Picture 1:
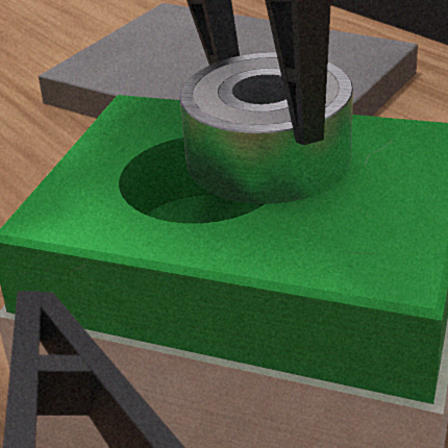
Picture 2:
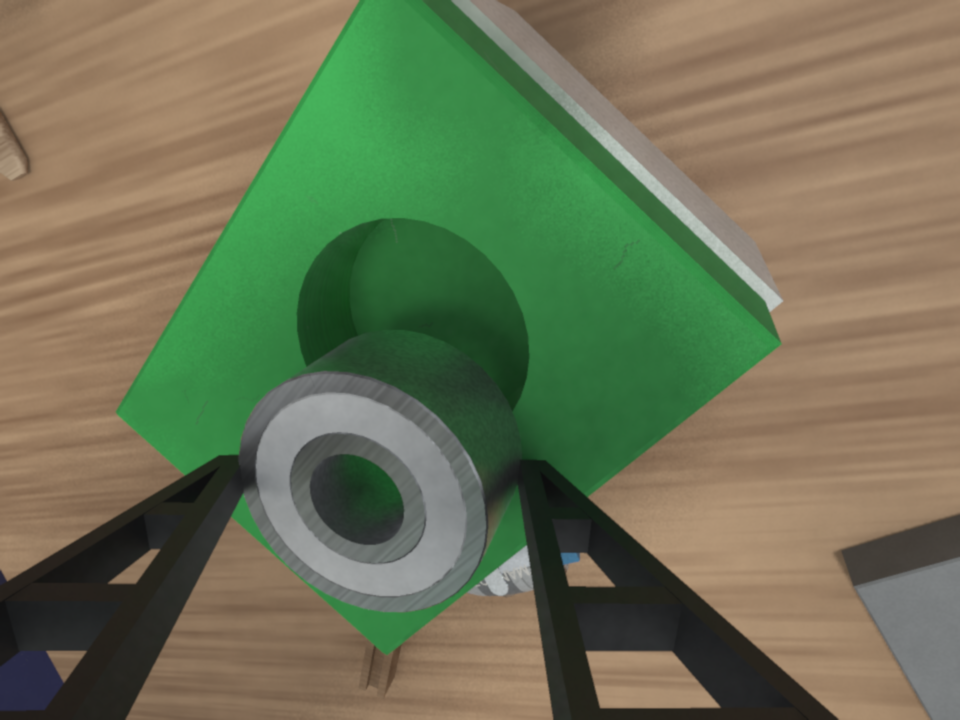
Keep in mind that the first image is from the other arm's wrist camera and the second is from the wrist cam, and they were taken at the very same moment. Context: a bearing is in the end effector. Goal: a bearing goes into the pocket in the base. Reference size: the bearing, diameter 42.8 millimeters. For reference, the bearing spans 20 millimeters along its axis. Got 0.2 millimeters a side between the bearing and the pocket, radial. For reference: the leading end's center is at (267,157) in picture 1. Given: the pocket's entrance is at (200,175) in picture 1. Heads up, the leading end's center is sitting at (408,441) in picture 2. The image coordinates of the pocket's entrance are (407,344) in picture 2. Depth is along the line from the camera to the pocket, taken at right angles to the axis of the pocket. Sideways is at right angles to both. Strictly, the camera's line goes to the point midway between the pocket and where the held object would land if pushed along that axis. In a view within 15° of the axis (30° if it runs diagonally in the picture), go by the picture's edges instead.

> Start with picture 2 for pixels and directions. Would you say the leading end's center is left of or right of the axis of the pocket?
Right

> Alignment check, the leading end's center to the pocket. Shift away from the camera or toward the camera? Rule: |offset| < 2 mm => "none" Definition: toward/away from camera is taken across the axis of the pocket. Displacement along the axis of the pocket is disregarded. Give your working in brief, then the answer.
Picture 2: leading end at (408,441), pocket at (407,344)
Picture 1: leading end at (267,157), pocket at (200,175)
Let g be the gap along the axis, d the offset away from picture 2's camera, and s the offset to the right in picture 2
s ≈ 12.1 mm
In picture 2 it looks 11.4 mm out along the axis: 0.51 g + 0.86 d - 0.09 s = 11.4
In picture 1 it looks 3.5 mm out along the axis: 0.85 g - 0.2 d + 0.49 s = 3.5
Solving: g = 0.5 mm, d = 14.2 mm
Final answer: Toward
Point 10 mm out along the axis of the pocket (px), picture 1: (197,142)
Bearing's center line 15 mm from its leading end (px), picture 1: (265,107)
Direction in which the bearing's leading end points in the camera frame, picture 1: [0.14, 0.84, 0.52]
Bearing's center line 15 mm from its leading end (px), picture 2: (371,482)
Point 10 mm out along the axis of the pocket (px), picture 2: (383,364)
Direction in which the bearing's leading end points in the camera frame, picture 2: [0.30, -0.35, 0.89]
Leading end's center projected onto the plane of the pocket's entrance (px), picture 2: (409,439)
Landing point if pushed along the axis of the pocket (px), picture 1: (267,159)
